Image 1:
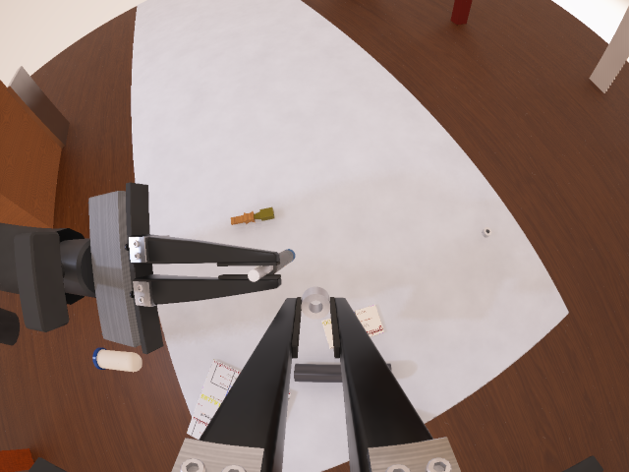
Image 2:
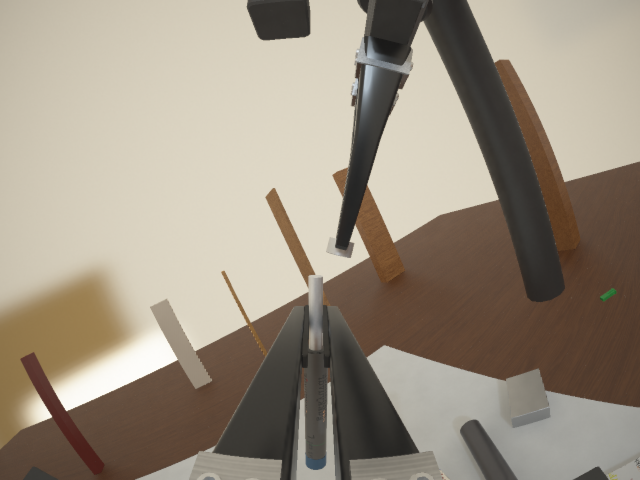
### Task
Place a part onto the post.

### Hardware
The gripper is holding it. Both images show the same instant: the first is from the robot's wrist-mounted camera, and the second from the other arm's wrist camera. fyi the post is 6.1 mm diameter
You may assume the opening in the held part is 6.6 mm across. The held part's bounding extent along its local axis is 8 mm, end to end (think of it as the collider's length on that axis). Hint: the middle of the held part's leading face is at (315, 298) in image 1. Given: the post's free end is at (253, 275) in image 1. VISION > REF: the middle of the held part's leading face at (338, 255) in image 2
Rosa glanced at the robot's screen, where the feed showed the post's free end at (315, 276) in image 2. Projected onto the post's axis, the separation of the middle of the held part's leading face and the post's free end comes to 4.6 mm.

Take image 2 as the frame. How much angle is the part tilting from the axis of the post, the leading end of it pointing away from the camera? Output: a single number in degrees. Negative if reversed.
-4
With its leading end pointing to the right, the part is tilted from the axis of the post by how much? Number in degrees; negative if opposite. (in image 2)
-13
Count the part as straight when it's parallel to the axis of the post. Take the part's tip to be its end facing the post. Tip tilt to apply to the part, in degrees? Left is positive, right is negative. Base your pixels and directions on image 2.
-13°
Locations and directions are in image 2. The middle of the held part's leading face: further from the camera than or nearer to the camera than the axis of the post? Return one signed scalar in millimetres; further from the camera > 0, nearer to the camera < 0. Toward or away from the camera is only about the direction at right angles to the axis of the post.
32
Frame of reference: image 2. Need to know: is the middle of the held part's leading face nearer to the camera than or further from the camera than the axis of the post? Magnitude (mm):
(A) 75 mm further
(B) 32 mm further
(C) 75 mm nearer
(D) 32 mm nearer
B
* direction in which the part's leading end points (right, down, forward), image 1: [0.01, -0.25, 0.97]
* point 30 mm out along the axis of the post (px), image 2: (315, 204)
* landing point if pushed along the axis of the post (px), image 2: (338, 263)
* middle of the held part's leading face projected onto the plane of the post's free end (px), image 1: (316, 296)
